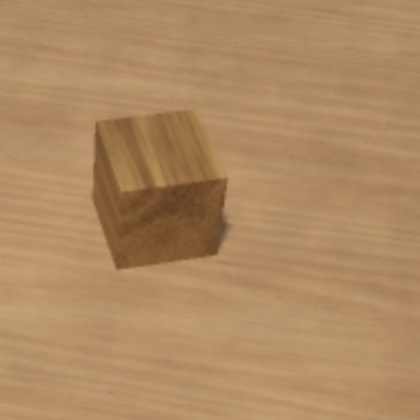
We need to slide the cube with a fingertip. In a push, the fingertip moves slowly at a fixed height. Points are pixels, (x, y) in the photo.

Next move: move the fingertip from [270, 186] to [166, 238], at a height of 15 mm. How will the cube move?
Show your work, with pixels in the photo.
In the photo, it goes mostly left.
The center of mass is at [157, 189]. Projected to the push's height, it's at [155, 203].
The push's line passes below the center of mass.
Pushing left, below the center of mass, turns it clockwise.
Answer: It slides, and turns clockwise by about 45° (seen from above).
